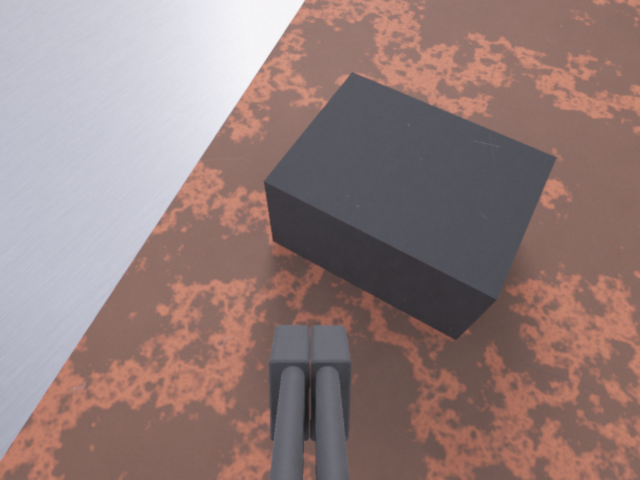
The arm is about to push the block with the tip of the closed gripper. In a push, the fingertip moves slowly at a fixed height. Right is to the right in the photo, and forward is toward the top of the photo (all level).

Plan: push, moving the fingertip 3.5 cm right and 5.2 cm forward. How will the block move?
It slides, and turns counterclockwise by about 20° (seen from above).
